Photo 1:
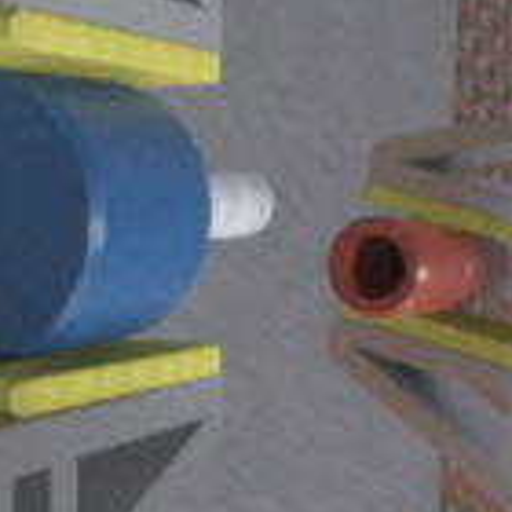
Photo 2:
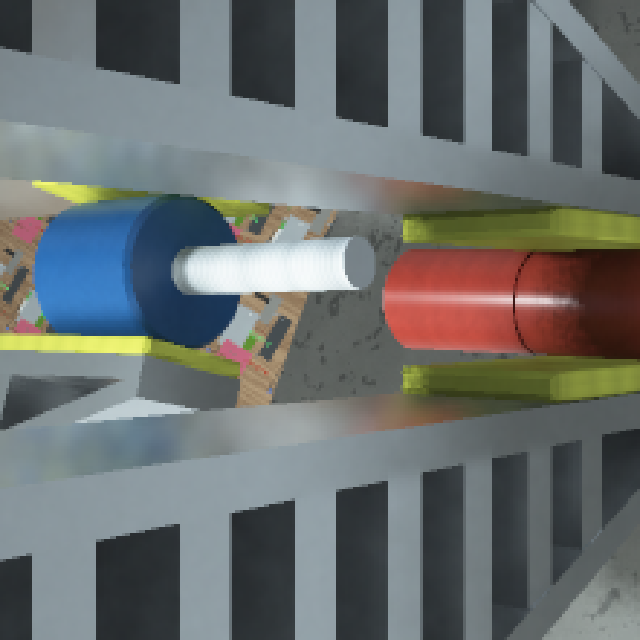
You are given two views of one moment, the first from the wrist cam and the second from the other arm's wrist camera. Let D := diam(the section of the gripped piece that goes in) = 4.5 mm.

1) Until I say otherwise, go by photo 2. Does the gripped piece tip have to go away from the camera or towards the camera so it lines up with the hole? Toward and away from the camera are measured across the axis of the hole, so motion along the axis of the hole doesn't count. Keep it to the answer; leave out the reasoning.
Towards
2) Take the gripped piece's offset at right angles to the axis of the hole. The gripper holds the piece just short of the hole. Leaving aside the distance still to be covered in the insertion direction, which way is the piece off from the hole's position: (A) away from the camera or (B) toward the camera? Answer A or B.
A
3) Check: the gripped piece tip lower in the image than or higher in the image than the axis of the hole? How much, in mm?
2.8 mm higher
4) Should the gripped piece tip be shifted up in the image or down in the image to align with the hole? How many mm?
2.8 mm down
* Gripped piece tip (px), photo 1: (241, 202)
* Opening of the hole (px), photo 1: (374, 267)
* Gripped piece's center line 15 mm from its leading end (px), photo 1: (138, 207)
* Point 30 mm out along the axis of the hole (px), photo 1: (190, 272)
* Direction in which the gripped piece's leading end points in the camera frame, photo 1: [0.50, -0.01, 0.87]
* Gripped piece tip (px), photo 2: (359, 262)
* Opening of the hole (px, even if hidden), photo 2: (411, 298)
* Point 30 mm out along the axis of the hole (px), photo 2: (135, 291)
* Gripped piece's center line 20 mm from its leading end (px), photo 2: (188, 271)
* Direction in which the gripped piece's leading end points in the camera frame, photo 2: [0.90, -0.03, -0.44]
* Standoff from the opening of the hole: 10.5 mm
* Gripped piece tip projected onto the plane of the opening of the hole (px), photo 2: (461, 263)
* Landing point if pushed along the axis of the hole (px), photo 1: (299, 206)
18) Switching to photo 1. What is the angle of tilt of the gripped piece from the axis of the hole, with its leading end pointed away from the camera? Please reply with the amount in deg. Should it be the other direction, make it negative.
0.3
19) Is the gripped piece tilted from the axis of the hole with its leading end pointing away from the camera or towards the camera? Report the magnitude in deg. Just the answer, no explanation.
0.3 degrees away
